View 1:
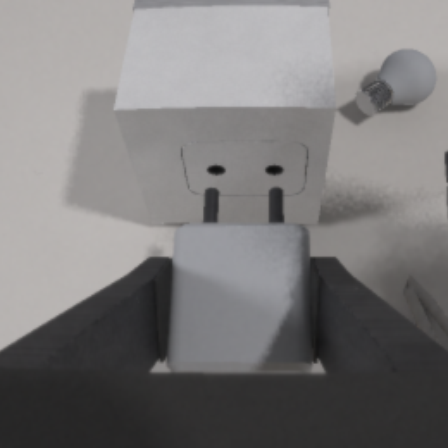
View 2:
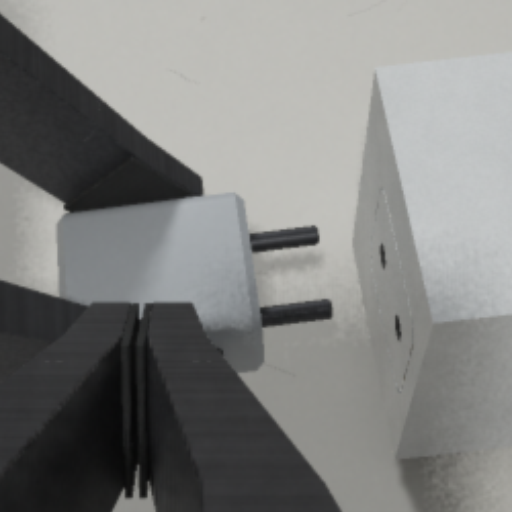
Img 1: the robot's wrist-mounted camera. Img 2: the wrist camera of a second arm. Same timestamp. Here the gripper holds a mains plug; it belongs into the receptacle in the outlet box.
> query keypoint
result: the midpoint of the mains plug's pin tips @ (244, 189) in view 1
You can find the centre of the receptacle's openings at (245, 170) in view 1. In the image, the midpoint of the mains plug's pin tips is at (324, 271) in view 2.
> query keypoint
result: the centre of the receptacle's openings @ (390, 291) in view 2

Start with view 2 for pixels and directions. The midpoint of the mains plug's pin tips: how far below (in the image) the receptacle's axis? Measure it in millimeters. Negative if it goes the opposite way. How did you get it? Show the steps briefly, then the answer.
Leading end at (324, 271), receptacle at (390, 291)
Gap along the axis ≈ 15.6 mm
Pushed straight in, it lands at (396, 262)
Its miss has a component of 27.7 px up in the image
Scale that way ≈ 4.54 px/mm
Offset = 27.7 / 4.54 = 6.1 mm
Answer: -6.1

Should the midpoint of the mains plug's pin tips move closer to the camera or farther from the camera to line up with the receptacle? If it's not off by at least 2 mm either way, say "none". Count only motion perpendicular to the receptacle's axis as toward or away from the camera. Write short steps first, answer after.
View 2: leading end at (324, 271), receptacle at (390, 291)
View 1: leading end at (244, 189), receptacle at (245, 170)
Let g be the gap along the axis, d the offset away from view 2's camera, and s the offset downward in view 2
s ≈ -6.1 mm
In view 2 it looks 13.4 mm out along the axis: 0.98 g + 0.18 d = 13.4
In view 1 it looks -0.2 mm across the axis (right is positive): -0.47 d + 0.88 s = -0.2
Solving: g = 15.7 mm, d = -11.0 mm
Answer: farther

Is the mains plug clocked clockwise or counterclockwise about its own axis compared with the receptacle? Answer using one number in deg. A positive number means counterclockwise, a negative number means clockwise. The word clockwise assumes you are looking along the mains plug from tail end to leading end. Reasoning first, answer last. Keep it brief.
Across its leading end, its midline runs from (316, 227) to (333, 317)
Matched to the receptacle, that would run from (316, 226) to (333, 317)
So it's rolled about 1° counterclockwise
Answer: 1

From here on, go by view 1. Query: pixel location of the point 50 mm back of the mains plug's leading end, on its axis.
(240, 354)

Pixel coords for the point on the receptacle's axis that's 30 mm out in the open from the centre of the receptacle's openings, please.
(243, 252)

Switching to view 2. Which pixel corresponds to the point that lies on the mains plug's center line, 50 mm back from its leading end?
(95, 300)

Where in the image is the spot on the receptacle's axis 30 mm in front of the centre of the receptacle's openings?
(258, 306)

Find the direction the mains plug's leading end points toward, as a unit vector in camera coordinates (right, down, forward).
[0.99, -0.12, -0.02]

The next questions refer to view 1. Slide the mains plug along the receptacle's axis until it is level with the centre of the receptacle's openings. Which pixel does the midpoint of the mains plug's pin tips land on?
(245, 147)
